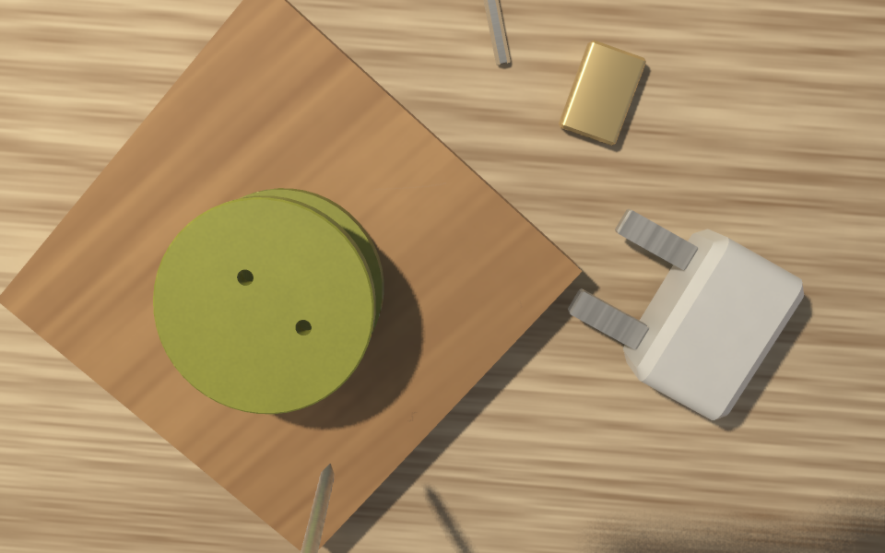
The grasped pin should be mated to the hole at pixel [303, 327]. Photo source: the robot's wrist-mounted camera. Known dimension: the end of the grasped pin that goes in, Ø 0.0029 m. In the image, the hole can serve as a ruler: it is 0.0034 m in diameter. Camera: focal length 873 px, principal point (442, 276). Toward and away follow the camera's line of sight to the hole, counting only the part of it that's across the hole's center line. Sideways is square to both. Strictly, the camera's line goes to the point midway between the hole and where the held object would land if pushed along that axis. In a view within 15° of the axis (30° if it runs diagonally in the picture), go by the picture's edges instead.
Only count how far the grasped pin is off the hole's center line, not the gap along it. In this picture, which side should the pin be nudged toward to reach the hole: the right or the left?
It should be nudged toward the left.
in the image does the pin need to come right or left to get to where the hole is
left
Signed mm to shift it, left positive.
17.5 mm
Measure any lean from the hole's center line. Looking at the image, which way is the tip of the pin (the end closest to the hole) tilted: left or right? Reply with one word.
left
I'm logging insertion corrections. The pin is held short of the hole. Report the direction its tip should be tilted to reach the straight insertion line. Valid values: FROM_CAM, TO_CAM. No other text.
FROM_CAM
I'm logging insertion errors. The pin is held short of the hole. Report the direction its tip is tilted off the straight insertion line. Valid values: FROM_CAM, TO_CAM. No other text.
TO_CAM
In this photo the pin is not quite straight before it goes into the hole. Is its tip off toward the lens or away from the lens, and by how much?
Toward the lens, 7°
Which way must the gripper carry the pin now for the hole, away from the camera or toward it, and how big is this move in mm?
Toward the camera, 20.8 mm.
